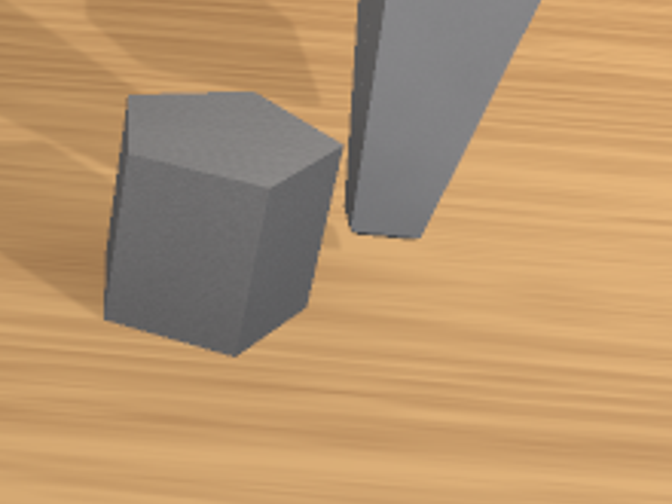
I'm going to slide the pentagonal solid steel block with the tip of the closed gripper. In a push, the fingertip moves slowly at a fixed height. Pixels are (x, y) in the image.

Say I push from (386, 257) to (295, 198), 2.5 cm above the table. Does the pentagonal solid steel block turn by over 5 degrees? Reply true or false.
true
